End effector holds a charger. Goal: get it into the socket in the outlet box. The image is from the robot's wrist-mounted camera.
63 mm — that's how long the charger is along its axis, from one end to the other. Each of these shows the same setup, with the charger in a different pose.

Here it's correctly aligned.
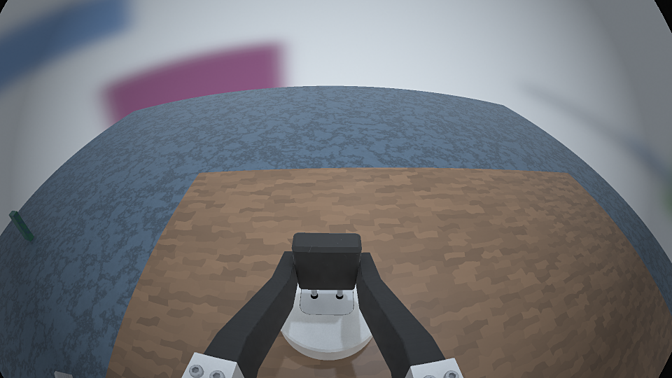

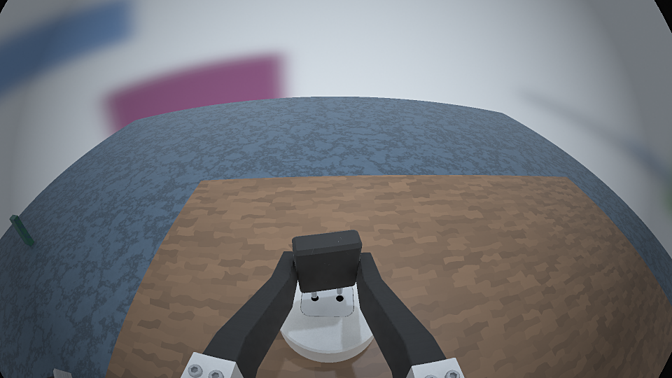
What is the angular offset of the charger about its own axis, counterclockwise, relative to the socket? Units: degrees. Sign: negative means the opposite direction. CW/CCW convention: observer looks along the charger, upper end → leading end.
11

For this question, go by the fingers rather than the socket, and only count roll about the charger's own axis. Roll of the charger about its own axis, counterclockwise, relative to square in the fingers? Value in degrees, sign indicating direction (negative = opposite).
11

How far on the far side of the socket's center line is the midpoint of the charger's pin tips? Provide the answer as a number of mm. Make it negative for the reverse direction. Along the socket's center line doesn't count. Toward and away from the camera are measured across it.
0.2
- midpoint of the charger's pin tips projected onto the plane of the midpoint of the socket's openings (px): (327, 298)
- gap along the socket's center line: 6.0 mm

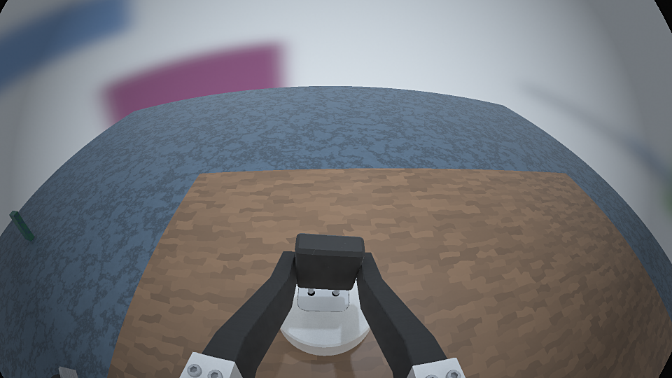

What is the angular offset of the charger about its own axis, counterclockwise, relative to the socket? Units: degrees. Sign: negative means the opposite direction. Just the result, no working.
0

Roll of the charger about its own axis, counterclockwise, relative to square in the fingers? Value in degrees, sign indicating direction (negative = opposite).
0

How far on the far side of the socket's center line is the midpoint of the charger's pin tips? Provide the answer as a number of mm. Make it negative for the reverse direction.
-3.0
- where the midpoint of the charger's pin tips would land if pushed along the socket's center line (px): (323, 296)
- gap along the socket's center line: 7.3 mm

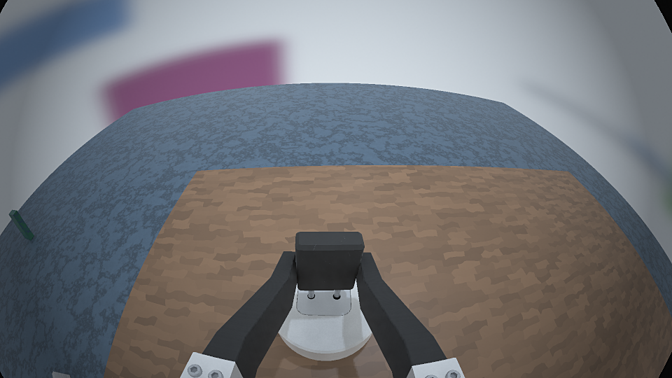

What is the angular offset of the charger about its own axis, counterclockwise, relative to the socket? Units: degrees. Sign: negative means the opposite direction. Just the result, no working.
5

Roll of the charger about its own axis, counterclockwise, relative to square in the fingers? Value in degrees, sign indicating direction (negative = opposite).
5

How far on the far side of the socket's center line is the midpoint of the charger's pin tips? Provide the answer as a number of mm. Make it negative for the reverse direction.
-0.1
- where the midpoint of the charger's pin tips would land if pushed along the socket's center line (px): (324, 296)
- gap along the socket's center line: 0.9 mm

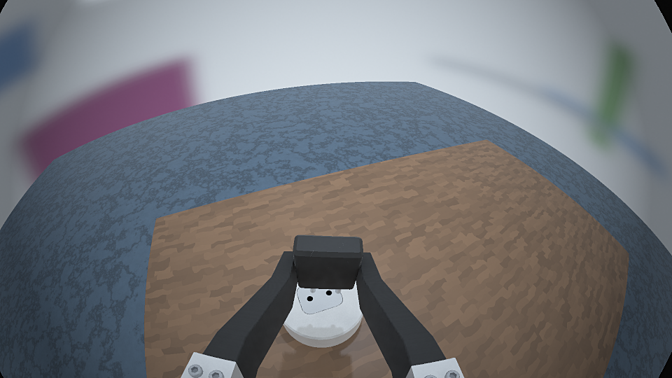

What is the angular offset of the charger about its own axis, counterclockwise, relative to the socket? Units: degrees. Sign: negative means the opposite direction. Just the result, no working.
-21

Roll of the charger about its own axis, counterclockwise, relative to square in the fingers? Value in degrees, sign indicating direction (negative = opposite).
0

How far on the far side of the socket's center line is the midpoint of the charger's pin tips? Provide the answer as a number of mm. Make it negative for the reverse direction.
-18.5
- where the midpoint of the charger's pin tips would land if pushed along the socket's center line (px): (325, 313)
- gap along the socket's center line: 43.6 mm
